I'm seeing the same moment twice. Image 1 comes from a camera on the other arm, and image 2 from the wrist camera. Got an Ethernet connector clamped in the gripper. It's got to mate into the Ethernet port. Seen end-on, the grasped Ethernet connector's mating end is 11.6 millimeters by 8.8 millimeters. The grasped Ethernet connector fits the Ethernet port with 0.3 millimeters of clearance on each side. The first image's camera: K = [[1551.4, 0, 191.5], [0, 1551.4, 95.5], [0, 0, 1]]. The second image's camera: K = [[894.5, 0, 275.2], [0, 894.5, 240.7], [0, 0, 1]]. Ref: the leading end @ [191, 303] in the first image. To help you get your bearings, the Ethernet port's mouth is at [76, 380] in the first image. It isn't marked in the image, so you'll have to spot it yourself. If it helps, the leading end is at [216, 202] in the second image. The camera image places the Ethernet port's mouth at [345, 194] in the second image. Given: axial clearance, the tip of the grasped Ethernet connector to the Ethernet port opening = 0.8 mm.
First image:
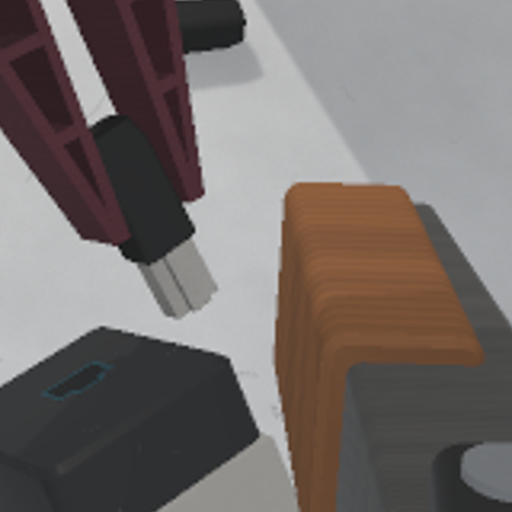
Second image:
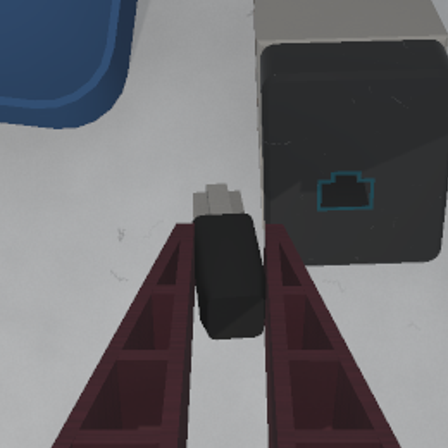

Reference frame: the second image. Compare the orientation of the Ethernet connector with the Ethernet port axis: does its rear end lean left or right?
Right

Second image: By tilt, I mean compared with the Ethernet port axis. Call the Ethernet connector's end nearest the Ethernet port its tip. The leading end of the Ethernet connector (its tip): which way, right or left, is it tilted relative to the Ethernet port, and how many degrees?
Left, 6.2°

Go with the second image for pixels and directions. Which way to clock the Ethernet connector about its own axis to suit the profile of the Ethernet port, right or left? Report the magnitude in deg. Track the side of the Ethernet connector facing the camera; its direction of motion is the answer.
3.0° left
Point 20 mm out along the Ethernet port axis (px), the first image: [40, 296]
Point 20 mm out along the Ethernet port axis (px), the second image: [354, 241]
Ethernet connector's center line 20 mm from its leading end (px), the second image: [224, 249]
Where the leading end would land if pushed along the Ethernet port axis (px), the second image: [216, 200]
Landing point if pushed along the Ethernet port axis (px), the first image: [193, 306]

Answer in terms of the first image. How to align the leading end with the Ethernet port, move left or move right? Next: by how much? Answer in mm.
29 mm left

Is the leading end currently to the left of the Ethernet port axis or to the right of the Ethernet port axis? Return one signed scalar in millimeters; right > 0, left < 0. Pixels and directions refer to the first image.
29
